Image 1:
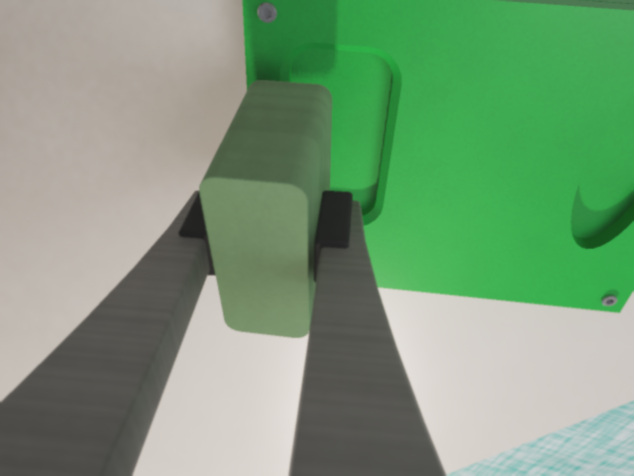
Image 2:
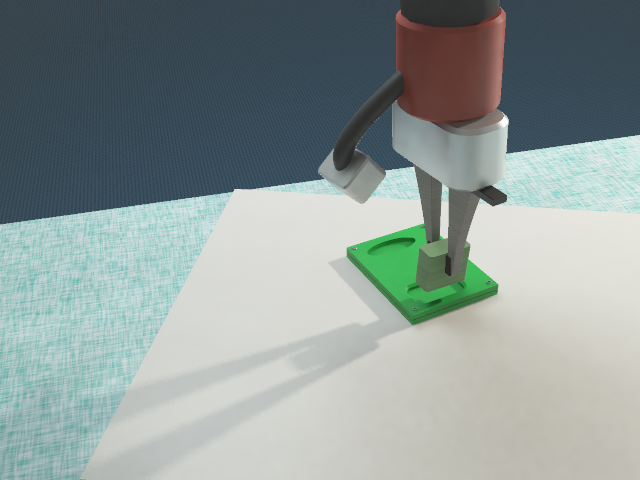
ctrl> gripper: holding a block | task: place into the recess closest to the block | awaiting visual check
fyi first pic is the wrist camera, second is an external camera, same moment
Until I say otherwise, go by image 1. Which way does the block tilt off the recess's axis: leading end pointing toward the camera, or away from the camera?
Toward

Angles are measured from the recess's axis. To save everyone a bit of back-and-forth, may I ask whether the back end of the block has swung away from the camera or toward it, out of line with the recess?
Away

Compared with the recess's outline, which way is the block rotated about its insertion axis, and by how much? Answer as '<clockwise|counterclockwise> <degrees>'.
counterclockwise 2

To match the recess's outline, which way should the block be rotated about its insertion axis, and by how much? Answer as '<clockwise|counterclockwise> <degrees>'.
clockwise 2

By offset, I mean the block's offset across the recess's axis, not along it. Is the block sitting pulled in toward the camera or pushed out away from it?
Pulled in toward the camera, 1 mm.

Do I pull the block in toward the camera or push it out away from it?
Push it out away from the camera, 1 mm.

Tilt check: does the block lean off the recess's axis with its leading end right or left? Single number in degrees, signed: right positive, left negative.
1

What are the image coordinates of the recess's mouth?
[335, 146]

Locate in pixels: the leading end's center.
[292, 164]

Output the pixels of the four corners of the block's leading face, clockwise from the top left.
[246, 78], [332, 84], [328, 232], [260, 225]

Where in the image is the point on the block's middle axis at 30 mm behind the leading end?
[264, 254]

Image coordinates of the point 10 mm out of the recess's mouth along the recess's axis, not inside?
[332, 167]

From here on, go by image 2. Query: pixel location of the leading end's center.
[440, 280]

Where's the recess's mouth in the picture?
[435, 287]

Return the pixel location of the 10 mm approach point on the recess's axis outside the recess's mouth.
[436, 277]

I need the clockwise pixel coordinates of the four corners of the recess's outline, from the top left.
[404, 288], [450, 272], [467, 286], [419, 303]

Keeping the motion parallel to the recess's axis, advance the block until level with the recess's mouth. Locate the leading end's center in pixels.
[439, 293]

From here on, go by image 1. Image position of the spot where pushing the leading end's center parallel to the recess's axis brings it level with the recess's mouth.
[300, 135]
